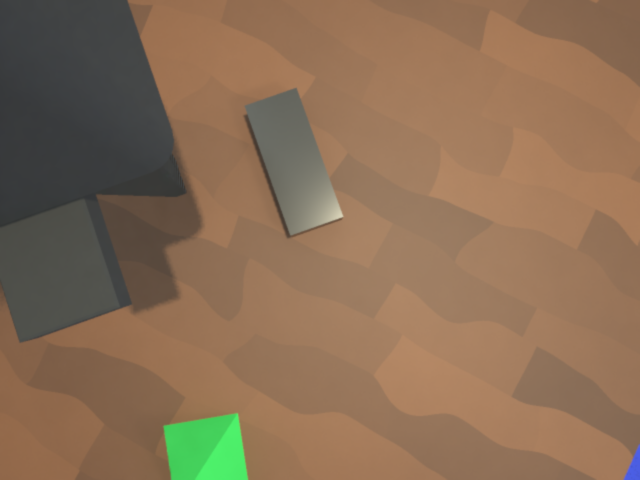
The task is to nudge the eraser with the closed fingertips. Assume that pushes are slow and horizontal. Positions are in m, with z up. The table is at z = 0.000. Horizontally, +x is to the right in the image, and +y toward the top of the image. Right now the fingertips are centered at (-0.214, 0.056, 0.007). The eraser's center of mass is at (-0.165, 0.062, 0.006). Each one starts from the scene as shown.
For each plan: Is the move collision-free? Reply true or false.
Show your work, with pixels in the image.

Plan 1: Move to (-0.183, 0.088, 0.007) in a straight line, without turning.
Path of the gripper's tip: (176, 178) to (250, 101)
Height above the table: 0.007 m to 0.007 m
After 0.039 m, a finger hits the eraser at (245, 106).
Answer: false

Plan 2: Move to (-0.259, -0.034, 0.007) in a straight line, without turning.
Path of the gripper's tip: (176, 178) to (61, 397)
Height above the table: 0.007 m to 0.007 m
Nothing is in the way.
Answer: true

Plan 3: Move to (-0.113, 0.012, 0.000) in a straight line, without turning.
Path of the gripper's tip: (176, 178) to (415, 283)
Height above the table: 0.007 m to 0.000 m
After 0.046 m, a finger hits the eraser at (283, 215).
Answer: false
